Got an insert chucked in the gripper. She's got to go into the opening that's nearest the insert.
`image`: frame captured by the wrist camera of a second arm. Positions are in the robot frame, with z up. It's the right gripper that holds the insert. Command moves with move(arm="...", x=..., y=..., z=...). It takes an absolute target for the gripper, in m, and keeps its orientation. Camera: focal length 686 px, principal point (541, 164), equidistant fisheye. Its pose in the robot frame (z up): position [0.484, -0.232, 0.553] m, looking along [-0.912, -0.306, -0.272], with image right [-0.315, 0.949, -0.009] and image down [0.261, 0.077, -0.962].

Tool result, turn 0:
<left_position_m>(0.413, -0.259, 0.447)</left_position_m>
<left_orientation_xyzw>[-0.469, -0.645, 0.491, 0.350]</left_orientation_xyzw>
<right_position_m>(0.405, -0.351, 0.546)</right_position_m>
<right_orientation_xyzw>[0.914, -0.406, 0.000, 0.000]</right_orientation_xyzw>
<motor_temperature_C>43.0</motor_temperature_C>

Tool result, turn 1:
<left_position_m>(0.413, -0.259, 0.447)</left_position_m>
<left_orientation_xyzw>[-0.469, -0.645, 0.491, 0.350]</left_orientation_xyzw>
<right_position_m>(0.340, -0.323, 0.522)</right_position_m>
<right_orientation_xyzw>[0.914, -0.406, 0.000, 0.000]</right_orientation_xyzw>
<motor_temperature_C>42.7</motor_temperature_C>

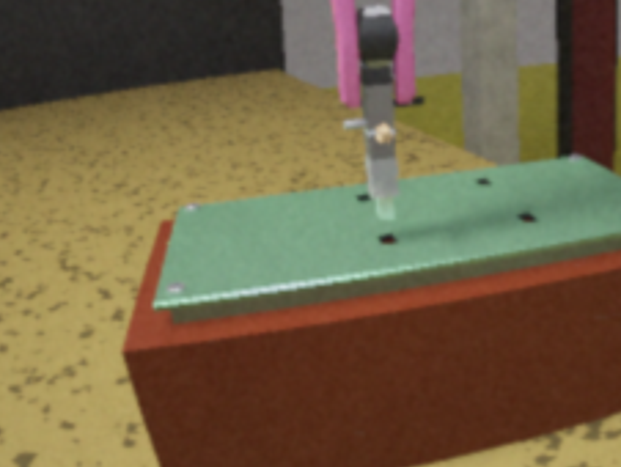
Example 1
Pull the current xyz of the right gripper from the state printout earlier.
(0.340, -0.323, 0.522)
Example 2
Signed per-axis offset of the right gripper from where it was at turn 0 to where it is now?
(-0.065, 0.028, -0.024)
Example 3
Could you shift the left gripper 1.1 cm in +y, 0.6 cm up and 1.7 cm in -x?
move(arm="left", x=0.396, y=-0.248, z=0.453)
